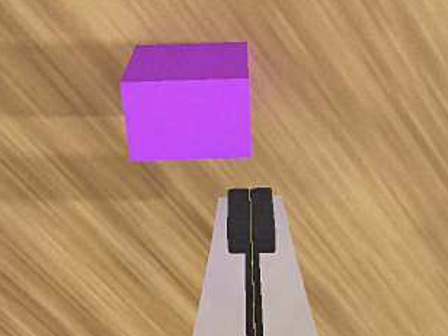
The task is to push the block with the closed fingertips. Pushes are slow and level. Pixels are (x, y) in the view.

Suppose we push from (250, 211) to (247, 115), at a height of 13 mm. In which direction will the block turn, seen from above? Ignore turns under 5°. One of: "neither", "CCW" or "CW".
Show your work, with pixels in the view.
In the view, it goes mostly up.
The center of mass is at (191, 99). Projected to the push's height, it's at (189, 108).
The push's line passes right of the center of mass.
Pushing up, right of the center of mass, turns it counterclockwise.
Answer: CCW
